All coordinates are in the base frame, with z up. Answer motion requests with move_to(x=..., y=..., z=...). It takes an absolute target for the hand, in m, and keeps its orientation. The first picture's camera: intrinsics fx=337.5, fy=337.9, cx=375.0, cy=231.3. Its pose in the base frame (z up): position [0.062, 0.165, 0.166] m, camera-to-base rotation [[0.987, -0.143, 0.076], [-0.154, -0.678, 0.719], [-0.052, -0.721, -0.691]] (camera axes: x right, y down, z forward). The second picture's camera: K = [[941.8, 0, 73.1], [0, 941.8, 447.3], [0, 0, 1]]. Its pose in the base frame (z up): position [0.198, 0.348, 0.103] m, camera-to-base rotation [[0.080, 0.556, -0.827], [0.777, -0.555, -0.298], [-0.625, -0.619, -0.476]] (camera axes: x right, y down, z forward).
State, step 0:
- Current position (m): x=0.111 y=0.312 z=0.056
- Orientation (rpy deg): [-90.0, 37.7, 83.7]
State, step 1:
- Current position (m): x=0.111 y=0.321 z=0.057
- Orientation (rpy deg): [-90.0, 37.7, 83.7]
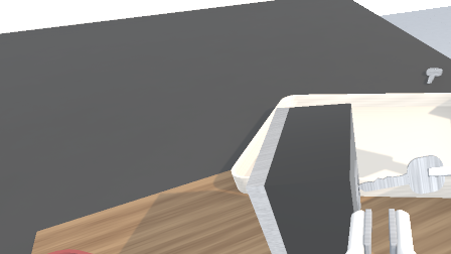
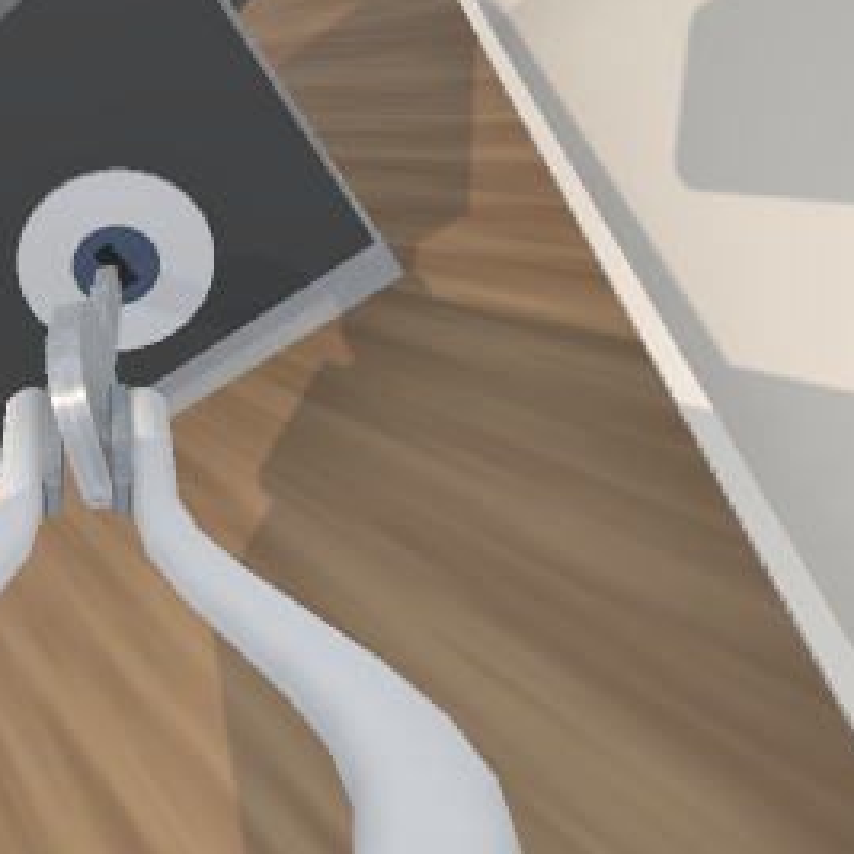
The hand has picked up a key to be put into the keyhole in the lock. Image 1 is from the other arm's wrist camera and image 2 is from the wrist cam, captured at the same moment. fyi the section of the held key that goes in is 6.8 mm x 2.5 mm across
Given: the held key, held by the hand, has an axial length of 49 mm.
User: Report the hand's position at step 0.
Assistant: x=0.111 y=0.312 z=0.056

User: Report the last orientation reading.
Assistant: [-90.0, 37.7, 83.7]
